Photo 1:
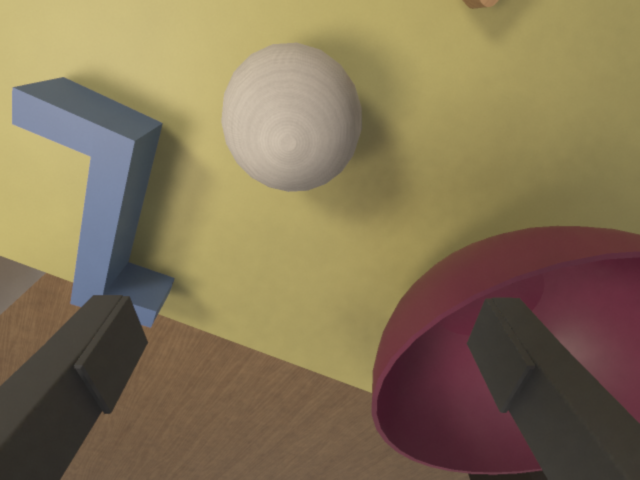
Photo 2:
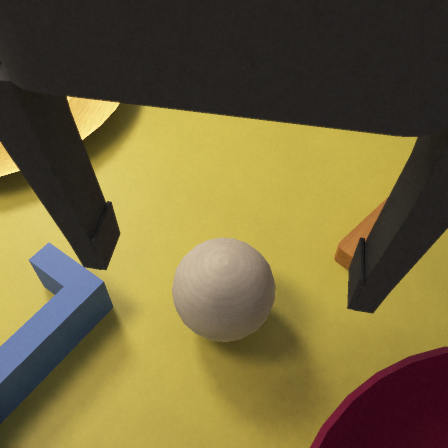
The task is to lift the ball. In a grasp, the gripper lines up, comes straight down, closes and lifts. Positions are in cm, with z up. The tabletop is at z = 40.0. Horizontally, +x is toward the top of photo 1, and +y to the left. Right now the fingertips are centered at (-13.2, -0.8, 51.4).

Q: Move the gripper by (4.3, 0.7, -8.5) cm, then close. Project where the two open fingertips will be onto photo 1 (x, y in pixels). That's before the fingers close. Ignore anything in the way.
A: (179, 107) and (404, 112)

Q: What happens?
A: It's held firmly, and lifts cleanly.

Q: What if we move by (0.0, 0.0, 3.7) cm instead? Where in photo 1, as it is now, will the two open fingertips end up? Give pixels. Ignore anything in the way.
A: (59, 457) and (547, 454)

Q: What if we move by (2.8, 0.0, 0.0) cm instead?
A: (106, 241) and (503, 246)

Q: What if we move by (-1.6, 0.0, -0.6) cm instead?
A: (162, 340) and (455, 341)
